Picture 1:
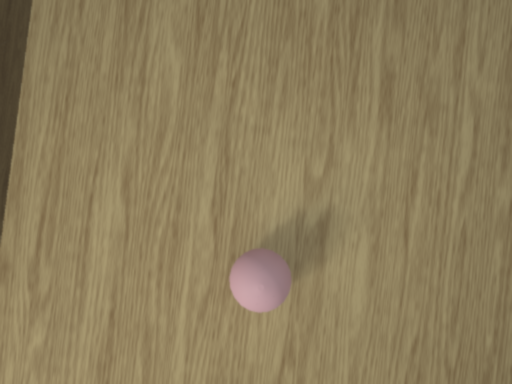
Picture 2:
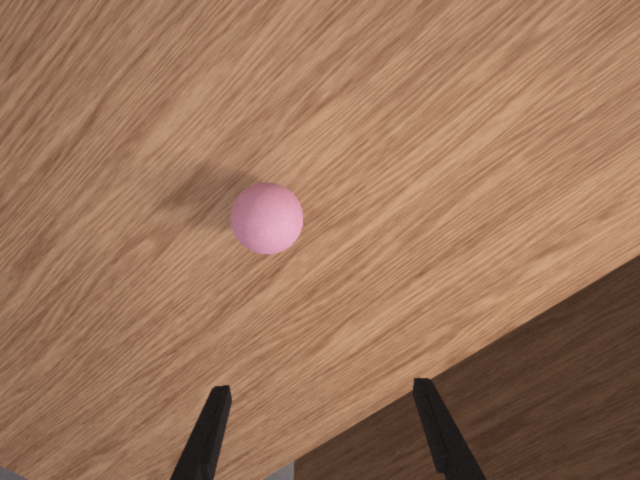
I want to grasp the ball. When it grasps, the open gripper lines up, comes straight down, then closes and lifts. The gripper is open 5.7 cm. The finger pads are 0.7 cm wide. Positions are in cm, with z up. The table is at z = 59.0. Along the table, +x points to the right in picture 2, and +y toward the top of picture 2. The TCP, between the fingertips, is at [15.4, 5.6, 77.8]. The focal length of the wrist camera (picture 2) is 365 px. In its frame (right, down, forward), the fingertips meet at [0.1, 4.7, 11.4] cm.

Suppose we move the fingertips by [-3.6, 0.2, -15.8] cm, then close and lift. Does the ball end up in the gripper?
Yes

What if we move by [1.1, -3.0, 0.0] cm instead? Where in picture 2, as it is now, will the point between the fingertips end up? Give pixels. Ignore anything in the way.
[352, 450]

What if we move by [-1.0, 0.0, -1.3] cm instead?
[291, 360]

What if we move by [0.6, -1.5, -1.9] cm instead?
[337, 378]
